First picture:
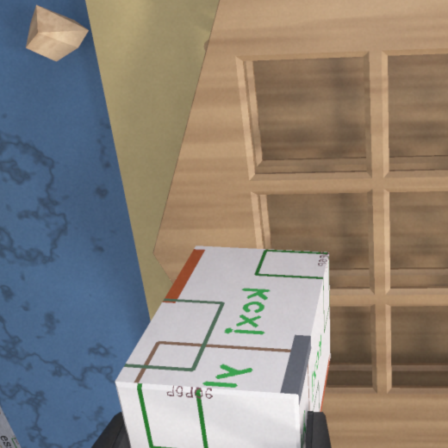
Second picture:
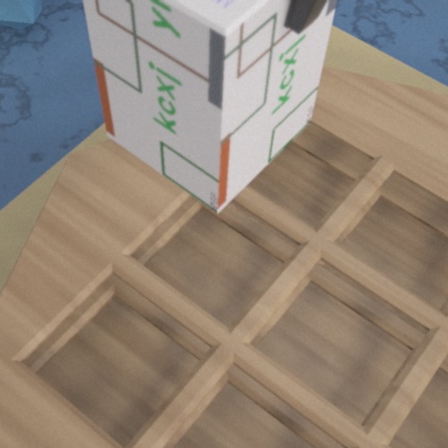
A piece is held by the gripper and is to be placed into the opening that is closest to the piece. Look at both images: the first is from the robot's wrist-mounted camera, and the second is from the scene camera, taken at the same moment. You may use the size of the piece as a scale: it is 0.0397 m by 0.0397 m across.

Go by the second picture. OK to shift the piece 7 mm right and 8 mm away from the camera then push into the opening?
Not yet. That move goes the wrong way. Tilt the piece's rear end 3.8 degrees right, pivoting on its leading end. Roll it 2.7 degrees counterclockwise, as seen from its rear end. Shift the piece 7 mm right and 8 mm towards the camera. Then push it straight in.
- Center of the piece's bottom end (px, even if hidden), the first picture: (266, 302)
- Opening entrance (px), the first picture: (314, 244)
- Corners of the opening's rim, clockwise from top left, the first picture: (256, 196), (367, 194), (369, 290), (266, 291)
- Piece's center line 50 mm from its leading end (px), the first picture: (223, 427)
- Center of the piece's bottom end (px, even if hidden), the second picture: (208, 131)
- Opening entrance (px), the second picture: (216, 247)
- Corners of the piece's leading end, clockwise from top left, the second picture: (111, 137), (201, 60), (305, 124), (216, 211)
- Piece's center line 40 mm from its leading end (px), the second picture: (211, 11)
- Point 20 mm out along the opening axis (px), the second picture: (222, 211)
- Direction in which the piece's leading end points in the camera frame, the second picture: [0.04, 0.49, 0.87]
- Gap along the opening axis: 45 mm
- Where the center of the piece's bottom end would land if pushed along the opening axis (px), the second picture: (197, 223)
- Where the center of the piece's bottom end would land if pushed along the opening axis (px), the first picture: (286, 237)

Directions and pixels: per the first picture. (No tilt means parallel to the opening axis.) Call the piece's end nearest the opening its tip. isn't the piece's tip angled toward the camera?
yes
